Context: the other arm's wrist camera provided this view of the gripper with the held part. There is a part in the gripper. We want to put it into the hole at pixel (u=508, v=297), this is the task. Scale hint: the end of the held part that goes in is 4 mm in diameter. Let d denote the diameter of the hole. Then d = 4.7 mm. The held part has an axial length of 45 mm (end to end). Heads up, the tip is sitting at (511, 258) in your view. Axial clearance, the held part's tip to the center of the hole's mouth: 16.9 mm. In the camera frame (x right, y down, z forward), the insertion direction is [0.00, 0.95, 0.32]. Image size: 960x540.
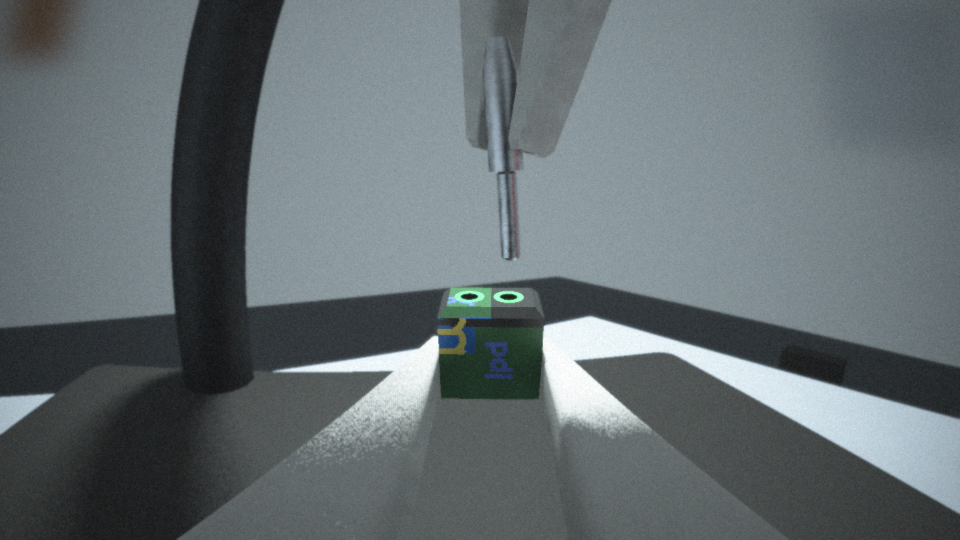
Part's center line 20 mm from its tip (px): (505, 160)
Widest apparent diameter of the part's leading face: 13 px
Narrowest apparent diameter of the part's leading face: 3 px
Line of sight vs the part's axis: 77°
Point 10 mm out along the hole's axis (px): (509, 260)
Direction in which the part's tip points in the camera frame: [0.06, 0.97, 0.25]
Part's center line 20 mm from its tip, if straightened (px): (512, 160)
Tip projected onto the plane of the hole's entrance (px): (509, 332)

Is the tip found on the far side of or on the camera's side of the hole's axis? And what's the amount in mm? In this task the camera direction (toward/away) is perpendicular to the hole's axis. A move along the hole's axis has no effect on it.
20.7 mm to the camera's side

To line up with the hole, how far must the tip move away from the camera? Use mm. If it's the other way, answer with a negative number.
20.7

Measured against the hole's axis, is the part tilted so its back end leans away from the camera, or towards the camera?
Away

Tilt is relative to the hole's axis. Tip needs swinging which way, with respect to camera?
Away from the camera.
